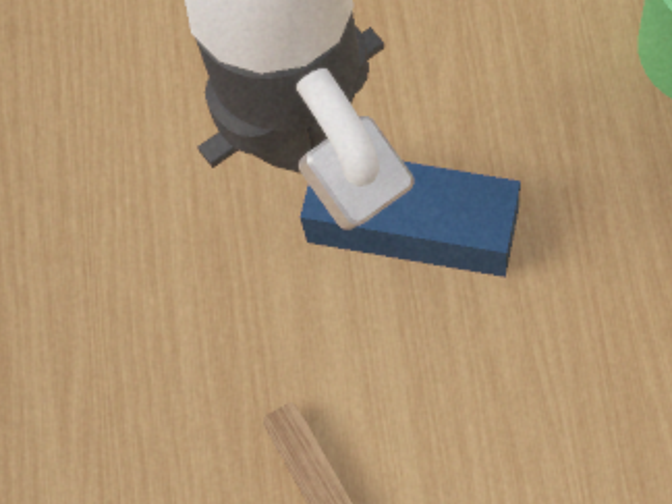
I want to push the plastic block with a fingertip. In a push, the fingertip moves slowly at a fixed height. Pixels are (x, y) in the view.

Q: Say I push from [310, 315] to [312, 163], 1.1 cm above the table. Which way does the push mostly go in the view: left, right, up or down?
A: up

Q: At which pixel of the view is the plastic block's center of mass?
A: [412, 212]

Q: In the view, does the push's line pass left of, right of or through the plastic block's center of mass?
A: Left of it

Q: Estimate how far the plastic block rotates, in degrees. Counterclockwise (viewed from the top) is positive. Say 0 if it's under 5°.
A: -41
